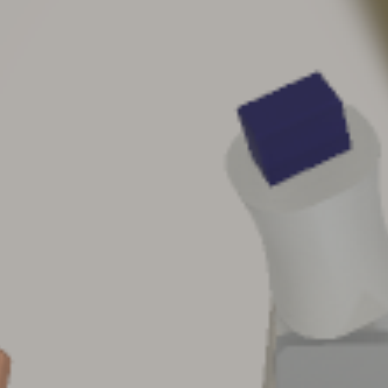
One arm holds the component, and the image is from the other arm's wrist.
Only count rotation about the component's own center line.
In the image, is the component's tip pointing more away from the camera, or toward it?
toward

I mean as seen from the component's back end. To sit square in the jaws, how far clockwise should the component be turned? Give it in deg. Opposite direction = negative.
-28
